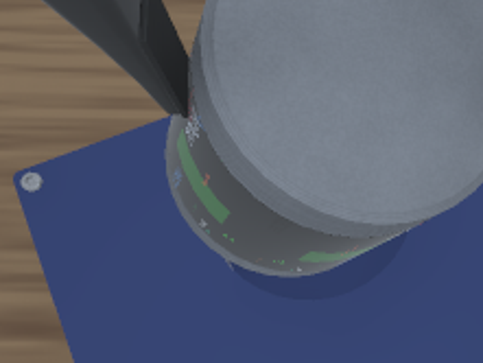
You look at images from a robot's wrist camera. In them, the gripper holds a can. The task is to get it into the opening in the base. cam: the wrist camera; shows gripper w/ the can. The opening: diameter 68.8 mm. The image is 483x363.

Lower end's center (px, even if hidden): (284, 164)
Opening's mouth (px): (310, 197)
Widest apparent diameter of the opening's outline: 209 px
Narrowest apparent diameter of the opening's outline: 197 px
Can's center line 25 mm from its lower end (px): (308, 136)
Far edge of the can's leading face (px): (263, 63)
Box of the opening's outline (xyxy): [205, 101, 413, 300]
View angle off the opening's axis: 17°
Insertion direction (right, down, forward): [-0.07, 0.25, 0.97]
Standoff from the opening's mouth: 34.1 mm
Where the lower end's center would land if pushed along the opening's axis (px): (294, 198)
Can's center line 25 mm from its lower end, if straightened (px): (275, 130)
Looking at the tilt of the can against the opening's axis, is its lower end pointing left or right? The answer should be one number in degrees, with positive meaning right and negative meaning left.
-18
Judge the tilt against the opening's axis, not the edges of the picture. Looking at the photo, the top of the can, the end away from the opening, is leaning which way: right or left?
right
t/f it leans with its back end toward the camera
true
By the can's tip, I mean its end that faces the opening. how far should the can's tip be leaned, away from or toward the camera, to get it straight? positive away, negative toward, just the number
-7°
